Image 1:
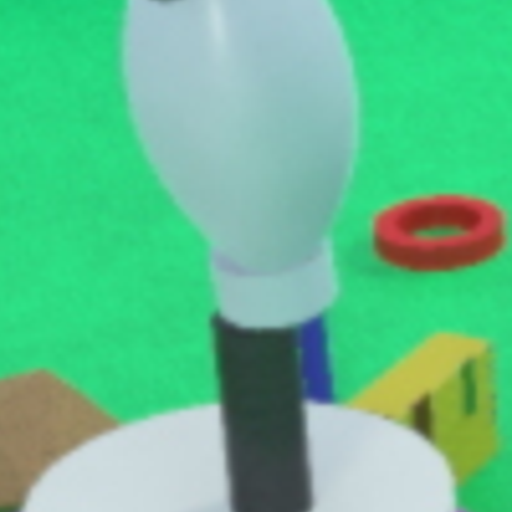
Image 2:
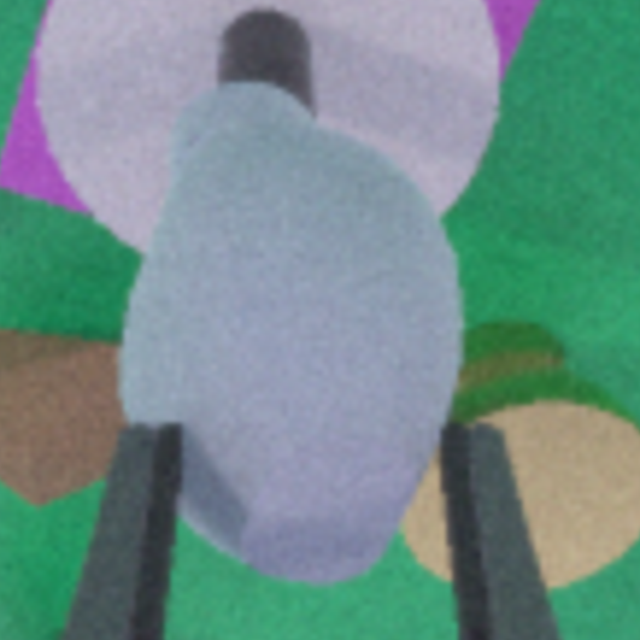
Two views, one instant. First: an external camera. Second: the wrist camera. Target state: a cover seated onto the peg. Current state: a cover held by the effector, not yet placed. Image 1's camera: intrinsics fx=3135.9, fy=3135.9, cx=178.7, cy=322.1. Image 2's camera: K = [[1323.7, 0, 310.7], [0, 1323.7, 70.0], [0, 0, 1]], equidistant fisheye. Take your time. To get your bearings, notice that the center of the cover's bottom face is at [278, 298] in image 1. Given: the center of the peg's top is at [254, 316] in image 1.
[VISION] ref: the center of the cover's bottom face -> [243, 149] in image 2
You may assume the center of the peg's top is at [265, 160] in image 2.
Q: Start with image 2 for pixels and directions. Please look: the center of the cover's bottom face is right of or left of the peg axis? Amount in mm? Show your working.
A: Leading end at [243, 149], peg at [265, 160]
Gap along the axis ≈ 3.5 mm
Pushed straight on, it lands at [243, 139]
Its miss has a component of 21.5 px left
Scale that way ≈ 6.42 px/mm
Offset = 21.5 / 6.42 = 3.3 mm
Answer: 3.3 mm left
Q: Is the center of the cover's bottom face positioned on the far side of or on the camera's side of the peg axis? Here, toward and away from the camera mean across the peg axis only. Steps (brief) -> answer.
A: Image 2: leading end at [243, 149], peg at [265, 160]
Image 1: leading end at [278, 298], peg at [254, 316]
Let g be the gap along the axis, d the offset away from image 2's camera, and s the offset to the right in image 2
s ≈ -3.4 mm
In image 2 it looks -1.6 mm out along the axis: 0.48 g + 0.88 d + 0.01 s = -1.6
In image 1 it looks 3.1 mm out along the axis: 0.91 g + 0.28 d - 0.3 s = 3.1
Solving: g = 3.4 mm, d = -3.6 mm
Answer: Camera's side
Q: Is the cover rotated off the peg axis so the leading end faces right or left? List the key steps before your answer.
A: Leading end at [243, 149]
50 mm back along its center line: [288, 343]
If it were straight, that would be at [238, 346]
The difference has a component of 49.8 px right
At about 8.33 px/mm, that's 49.8 / 8.33 = 6.0 mm
Its back end leans asin(6.0 / 50) = 7° that way, so its leading end points left
Answer: Left
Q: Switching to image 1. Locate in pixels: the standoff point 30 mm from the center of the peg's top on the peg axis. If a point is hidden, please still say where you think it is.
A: [240, 174]
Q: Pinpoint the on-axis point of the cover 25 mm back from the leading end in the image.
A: [257, 186]
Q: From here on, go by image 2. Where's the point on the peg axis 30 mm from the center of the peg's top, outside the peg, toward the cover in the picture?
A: [265, 266]
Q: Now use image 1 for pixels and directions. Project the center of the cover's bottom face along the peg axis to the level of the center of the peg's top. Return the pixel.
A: [279, 314]
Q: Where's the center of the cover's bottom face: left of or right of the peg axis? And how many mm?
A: 5.0 mm right
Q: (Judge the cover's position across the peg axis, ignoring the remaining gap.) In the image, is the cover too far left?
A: No
